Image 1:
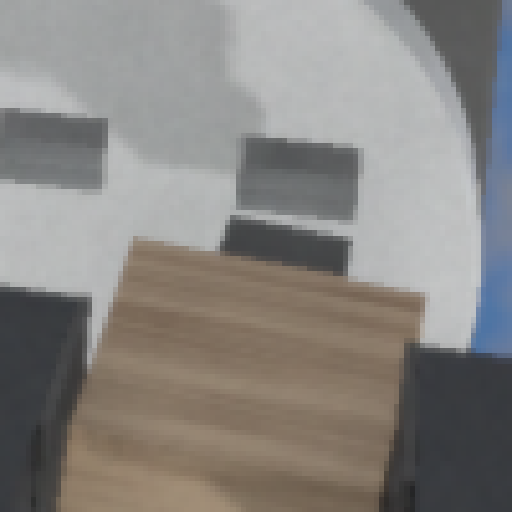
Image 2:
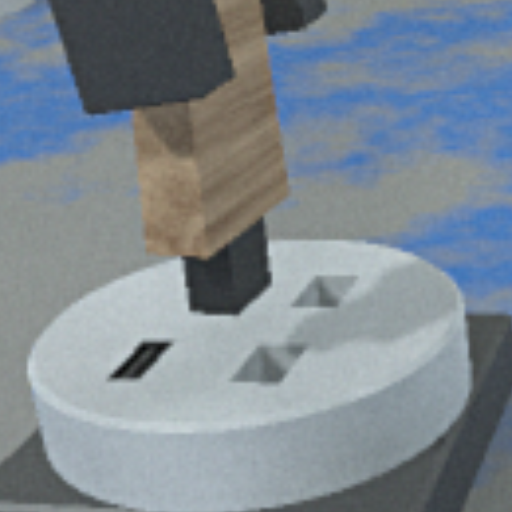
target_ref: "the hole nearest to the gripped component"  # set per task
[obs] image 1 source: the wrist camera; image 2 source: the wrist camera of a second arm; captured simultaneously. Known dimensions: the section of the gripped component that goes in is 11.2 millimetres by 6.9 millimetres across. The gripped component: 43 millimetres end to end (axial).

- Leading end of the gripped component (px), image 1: (287, 261)
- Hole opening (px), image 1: (297, 178)
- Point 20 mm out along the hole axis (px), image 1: (282, 268)
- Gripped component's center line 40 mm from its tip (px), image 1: (222, 486)
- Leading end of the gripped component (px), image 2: (232, 299)
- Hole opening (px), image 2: (269, 363)
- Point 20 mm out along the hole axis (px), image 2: (248, 228)
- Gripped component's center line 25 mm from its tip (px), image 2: (208, 121)
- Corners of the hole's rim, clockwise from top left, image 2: (259, 343), (308, 344), (280, 383), (228, 382)
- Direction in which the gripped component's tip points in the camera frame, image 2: [0.05, 0.93, 0.36]
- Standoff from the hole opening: 9.5 mm
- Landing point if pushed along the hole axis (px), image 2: (242, 362)
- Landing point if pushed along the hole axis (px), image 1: (293, 219)
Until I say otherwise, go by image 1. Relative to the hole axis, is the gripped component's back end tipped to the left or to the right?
Left
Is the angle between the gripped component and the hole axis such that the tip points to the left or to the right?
Right
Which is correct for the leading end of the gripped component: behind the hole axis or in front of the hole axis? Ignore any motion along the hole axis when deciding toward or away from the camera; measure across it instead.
Behind
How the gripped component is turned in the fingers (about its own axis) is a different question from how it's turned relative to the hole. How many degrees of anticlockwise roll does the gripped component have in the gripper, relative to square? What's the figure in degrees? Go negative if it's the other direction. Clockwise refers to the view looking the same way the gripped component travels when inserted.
-2
